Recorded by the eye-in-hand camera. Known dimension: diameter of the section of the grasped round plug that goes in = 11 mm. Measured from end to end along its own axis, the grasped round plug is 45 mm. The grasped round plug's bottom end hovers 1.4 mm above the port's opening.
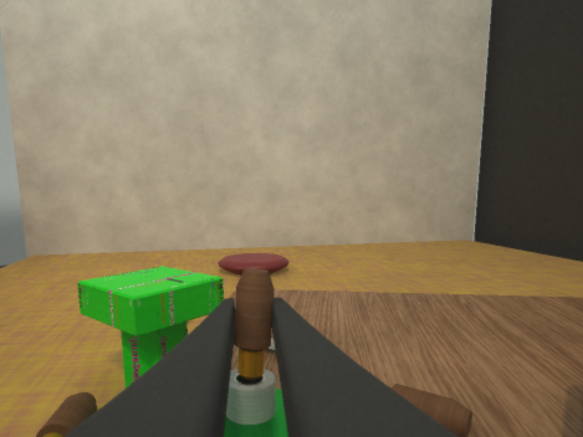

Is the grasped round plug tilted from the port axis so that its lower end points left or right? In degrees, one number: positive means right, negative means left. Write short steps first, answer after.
Lower end at (250, 375)
30 mm back along its center line: (254, 306)
If it were straight, that would be at (248, 307)
The difference has a component of 5.3 px right
At about 2.43 px/mm, that's 5.3 / 2.43 = 2.2 mm
Its top leans asin(2.2 / 30) = 4° that way, so its lower end points left
Answer: -4

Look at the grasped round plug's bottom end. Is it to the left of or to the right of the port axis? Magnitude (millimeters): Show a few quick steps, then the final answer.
Lower end at (250, 375), port at (249, 378)
Gap along the axis ≈ 1.4 mm
Pushed straight in, it lands at (250, 378)
Its miss has a component of 0.9 px right
Scale that way ≈ 2.36 px/mm
Offset = 0.9 / 2.36 = 0.4 mm
Answer: 0.4 mm right

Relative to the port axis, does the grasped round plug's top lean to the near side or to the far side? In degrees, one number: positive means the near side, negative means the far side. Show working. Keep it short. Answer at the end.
If it were straight, the grasped round plug would be seen about 65° from end-on
It's seen about 68° from end-on
Its top leans 68 - 65 = 3° to the far side, so its lower end points to the near side
Answer: -3

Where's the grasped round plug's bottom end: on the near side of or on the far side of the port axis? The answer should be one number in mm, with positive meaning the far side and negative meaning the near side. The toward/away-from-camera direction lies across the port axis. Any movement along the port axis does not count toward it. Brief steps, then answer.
Lower end at (250, 375), port at (249, 378)
Gap along the axis ≈ 1.4 mm
Pushed straight in, it lands at (250, 378)
Its miss has a component of 1.0 px to the near side
Scale that way ≈ 1.06 px/mm
Offset = 1.0 / 1.06 = 0.9 mm
Answer: -0.9
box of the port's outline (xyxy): [236, 372, 263, 384]
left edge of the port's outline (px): (236, 378)
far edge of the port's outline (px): (249, 372)
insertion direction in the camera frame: [0.02, 0.98, 0.17]
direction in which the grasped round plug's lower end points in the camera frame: [-0.05, 0.99, 0.11]
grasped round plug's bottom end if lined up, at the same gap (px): (249, 374)
